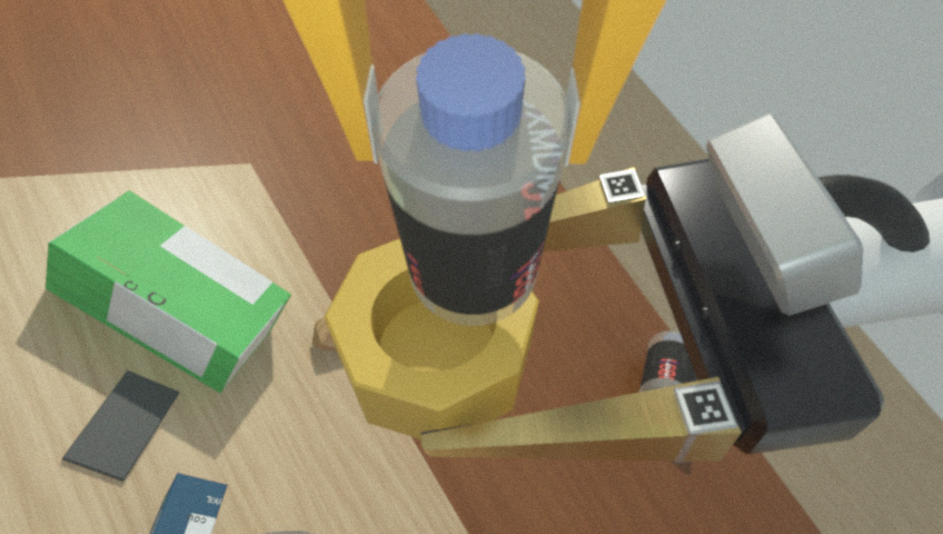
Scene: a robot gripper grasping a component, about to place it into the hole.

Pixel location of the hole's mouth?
(434, 313)

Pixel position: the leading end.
(473, 267)

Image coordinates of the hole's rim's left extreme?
(370, 315)

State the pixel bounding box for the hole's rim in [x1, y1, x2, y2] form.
[371, 263, 497, 371]

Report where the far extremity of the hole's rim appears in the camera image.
(434, 263)

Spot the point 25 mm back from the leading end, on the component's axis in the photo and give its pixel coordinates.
(472, 236)

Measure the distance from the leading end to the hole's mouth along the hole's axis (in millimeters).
19

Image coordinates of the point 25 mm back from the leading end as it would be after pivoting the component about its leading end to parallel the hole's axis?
(474, 224)

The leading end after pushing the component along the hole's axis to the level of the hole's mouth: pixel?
(472, 295)

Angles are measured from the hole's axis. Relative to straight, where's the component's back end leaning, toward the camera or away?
It's leaning toward the camera.

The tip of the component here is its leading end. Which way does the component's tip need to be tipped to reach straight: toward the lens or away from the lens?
Toward the lens, by 11°.

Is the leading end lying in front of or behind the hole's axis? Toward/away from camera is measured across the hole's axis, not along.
Behind

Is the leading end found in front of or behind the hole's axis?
Behind

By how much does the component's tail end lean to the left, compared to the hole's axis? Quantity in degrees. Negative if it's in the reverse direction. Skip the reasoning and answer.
2

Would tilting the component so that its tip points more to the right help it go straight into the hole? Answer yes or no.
no

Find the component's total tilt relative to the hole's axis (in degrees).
12
